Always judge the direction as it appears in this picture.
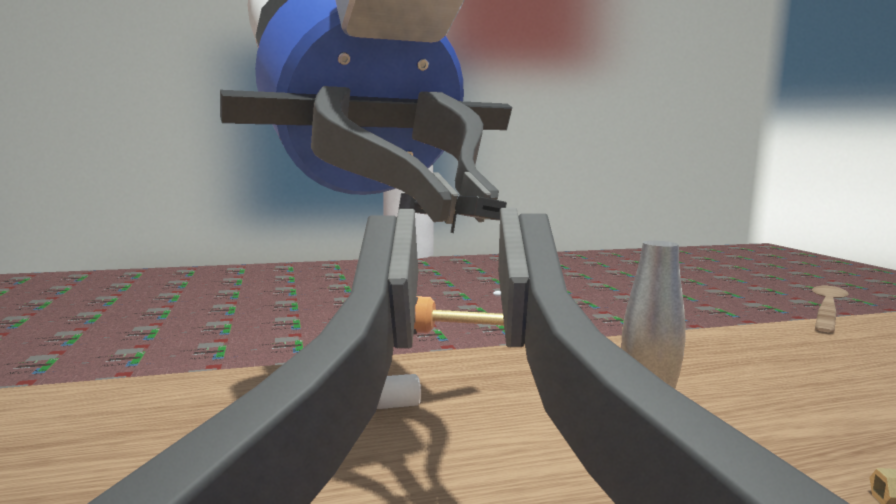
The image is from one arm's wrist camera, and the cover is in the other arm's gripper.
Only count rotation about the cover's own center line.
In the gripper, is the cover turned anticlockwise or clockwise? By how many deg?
clockwise, 11°
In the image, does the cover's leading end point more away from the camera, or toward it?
toward
